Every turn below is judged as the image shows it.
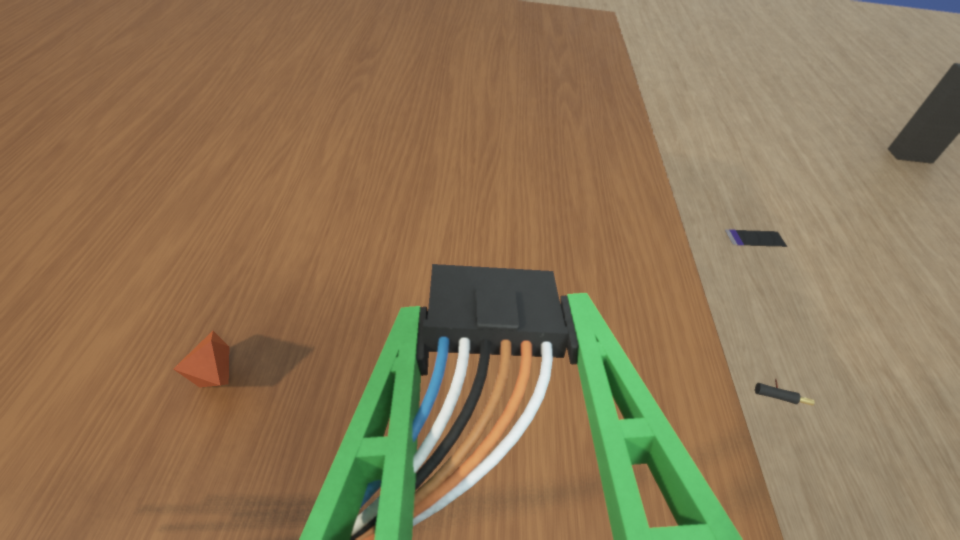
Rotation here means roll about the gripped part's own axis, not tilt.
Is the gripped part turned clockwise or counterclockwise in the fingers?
Clockwise
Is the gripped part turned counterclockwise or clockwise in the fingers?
Clockwise
